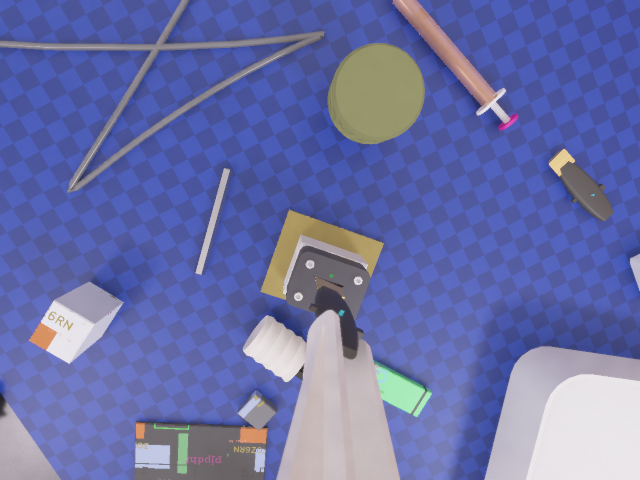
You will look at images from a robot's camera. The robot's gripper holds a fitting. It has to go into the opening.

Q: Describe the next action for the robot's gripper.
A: Swing the fitting's tail end 9° up in the image, pivoting on its tip. Roll it 6° counterclockwise, as seen from its tail end. Shift the fitting 2.4 mm right and 6.8 mm down in the image. Then push it straight in.
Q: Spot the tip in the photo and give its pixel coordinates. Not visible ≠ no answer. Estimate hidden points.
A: [326, 285]
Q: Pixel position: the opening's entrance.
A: [327, 285]
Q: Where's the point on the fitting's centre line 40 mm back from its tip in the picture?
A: [339, 335]
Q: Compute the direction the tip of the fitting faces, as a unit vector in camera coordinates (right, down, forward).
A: [-0.09, -0.30, 0.95]
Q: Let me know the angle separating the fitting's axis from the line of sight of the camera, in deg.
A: 25°
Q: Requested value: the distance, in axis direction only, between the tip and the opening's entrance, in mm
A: 24.4 mm
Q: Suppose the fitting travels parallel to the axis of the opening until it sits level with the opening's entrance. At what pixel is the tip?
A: [322, 271]
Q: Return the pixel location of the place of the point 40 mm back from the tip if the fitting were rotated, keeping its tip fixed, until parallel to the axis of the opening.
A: [336, 318]
